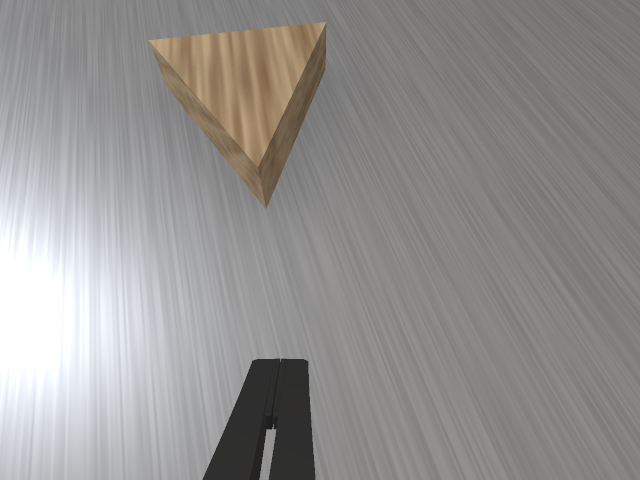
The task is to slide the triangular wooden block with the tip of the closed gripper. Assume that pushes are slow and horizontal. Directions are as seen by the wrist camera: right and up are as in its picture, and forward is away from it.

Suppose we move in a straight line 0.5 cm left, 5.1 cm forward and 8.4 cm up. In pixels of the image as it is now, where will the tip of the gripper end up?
[280, 107]

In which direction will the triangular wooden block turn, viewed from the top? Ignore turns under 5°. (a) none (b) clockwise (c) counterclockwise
b
